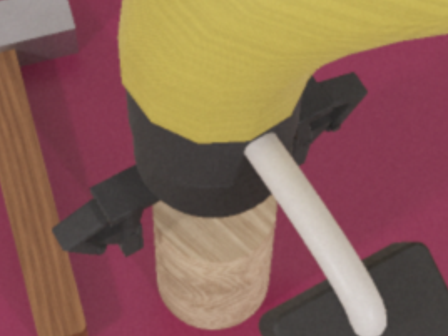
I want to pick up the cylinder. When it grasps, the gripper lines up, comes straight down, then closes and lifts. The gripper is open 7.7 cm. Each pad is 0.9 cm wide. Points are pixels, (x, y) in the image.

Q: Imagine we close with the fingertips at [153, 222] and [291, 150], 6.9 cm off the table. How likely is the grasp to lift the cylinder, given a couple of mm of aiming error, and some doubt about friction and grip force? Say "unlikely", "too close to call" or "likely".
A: unlikely
